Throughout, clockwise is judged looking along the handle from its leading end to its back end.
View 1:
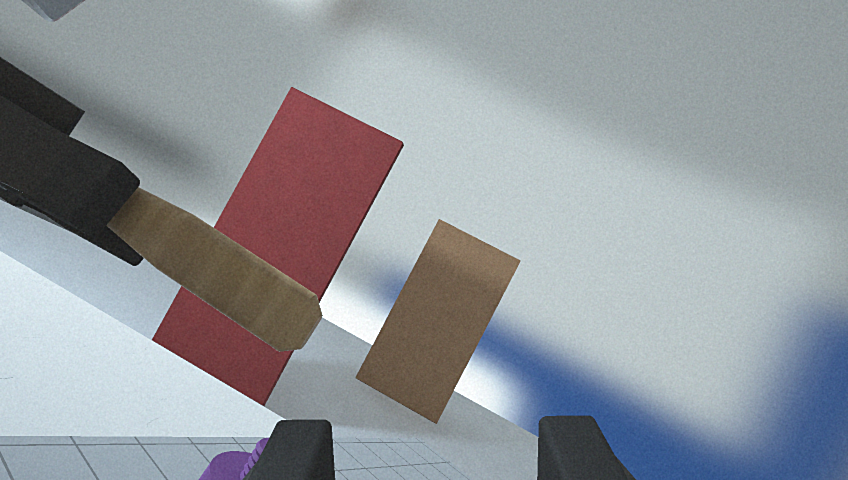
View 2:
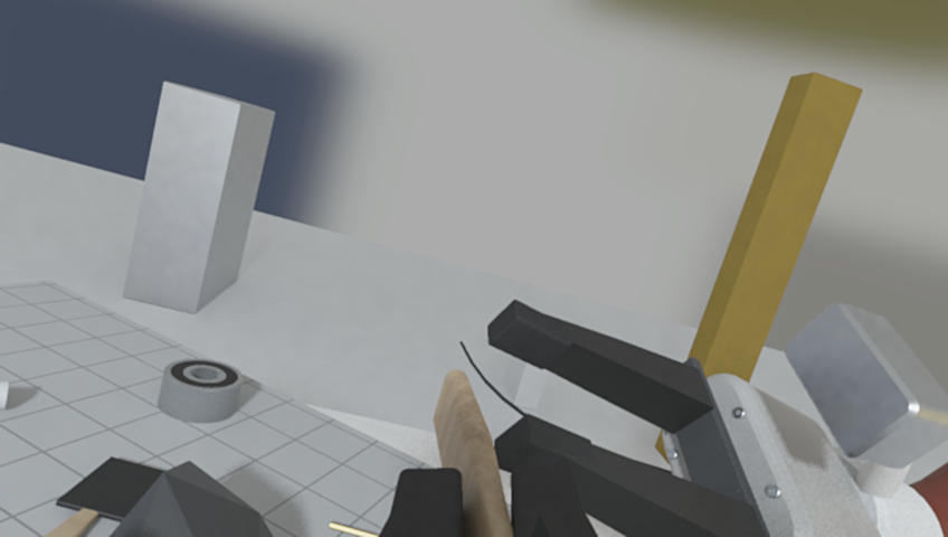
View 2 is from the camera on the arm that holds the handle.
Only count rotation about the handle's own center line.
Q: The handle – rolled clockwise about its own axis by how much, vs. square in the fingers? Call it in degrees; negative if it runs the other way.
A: -17
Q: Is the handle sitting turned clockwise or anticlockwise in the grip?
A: Anticlockwise
